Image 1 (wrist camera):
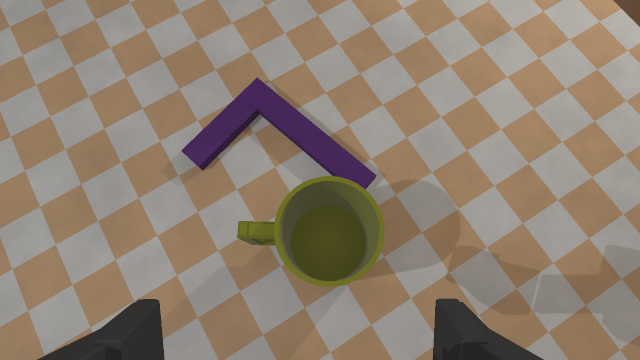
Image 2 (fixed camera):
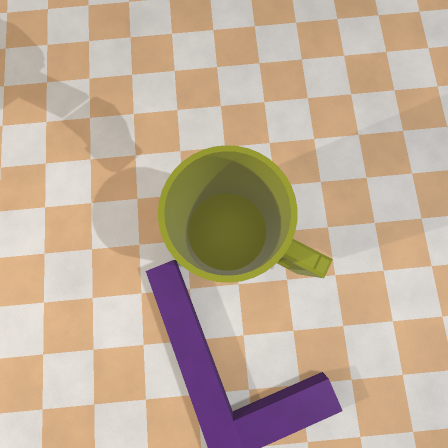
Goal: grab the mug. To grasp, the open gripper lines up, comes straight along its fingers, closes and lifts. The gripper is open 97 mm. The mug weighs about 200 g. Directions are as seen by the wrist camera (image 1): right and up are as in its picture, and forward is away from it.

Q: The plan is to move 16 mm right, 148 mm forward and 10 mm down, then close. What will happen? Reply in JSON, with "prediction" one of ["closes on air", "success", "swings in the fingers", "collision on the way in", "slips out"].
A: {"prediction": "success"}

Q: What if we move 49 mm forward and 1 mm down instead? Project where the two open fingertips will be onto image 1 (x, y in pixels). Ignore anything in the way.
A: (205, 293) and (402, 292)

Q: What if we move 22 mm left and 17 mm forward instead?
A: (126, 315) and (366, 314)

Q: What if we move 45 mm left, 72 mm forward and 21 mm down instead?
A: (136, 316) and (311, 316)

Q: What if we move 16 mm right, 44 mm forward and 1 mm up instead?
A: (234, 291) and (438, 291)

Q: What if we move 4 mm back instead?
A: (159, 336) and (437, 336)

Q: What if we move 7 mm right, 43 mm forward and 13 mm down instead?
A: (215, 323) and (420, 323)

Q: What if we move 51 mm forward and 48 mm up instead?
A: (206, 193) and (401, 191)
